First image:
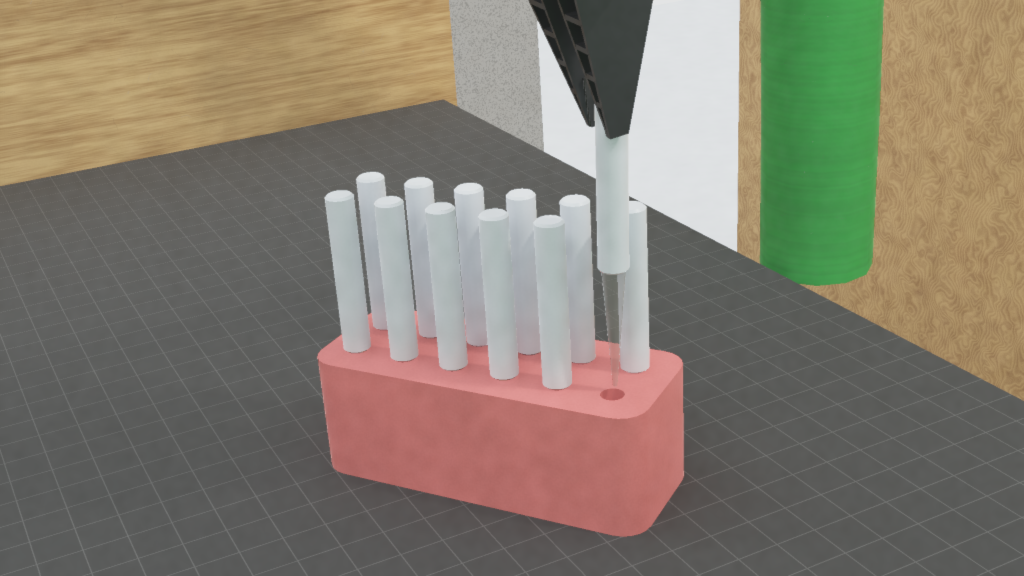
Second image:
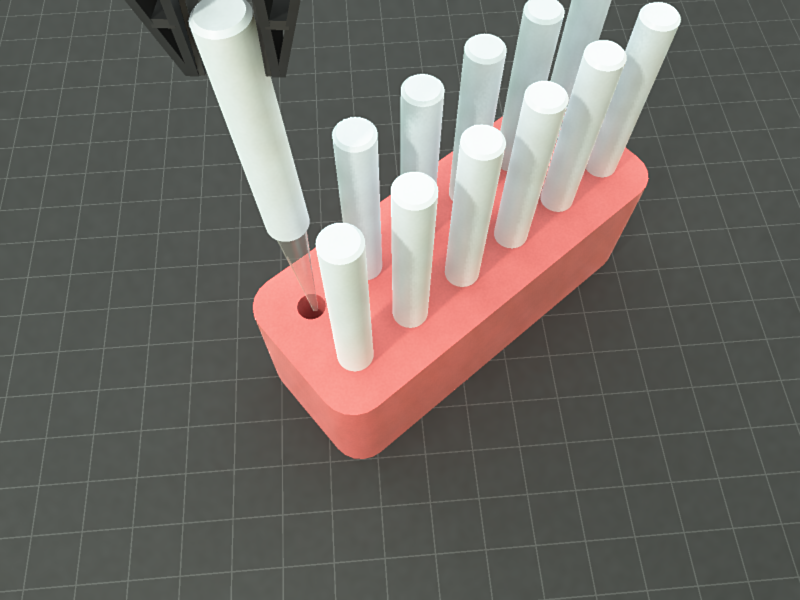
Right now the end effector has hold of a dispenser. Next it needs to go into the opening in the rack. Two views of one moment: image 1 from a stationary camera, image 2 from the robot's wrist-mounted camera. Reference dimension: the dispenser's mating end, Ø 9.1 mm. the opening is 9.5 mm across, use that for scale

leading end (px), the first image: (615, 385)
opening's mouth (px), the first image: (612, 394)
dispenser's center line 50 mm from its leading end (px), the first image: (613, 267)
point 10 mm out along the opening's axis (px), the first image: (611, 371)
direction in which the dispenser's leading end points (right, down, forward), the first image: [0.05, 0.89, 0.45]
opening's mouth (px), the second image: (311, 306)
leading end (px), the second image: (315, 308)
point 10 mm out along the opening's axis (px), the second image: (308, 292)
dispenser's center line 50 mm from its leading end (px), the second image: (287, 223)
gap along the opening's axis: 2.6 mm
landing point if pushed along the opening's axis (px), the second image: (316, 312)
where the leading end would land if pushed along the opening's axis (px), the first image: (615, 391)
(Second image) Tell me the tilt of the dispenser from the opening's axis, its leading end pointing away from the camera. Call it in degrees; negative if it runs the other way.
-0.8
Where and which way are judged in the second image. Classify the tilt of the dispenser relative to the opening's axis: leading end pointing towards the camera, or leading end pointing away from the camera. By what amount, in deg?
towards, 0.8°
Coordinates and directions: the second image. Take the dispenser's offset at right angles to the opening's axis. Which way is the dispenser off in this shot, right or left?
It's off to the right.
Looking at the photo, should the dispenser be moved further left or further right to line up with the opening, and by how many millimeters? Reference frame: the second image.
Further left, 1.1 mm
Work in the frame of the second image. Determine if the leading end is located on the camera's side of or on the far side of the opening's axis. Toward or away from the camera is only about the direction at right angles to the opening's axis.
camera's side
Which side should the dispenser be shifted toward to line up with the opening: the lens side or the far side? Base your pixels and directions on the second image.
the far side
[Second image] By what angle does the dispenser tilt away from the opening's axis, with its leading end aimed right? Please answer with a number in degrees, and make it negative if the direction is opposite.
2.4
